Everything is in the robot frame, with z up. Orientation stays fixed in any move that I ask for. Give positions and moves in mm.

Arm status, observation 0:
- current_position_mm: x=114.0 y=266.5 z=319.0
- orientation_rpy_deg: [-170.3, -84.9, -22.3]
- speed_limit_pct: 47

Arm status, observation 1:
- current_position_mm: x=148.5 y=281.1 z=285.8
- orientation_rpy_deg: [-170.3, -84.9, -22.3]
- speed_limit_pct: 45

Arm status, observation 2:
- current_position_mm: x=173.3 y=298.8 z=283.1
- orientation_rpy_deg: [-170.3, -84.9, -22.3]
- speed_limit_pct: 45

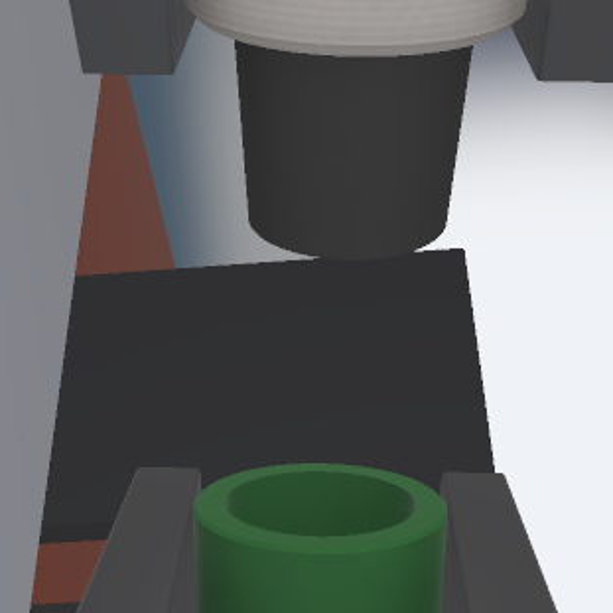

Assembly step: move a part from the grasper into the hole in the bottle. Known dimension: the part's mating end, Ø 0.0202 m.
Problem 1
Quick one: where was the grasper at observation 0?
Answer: x=114.0 y=266.5 z=319.0
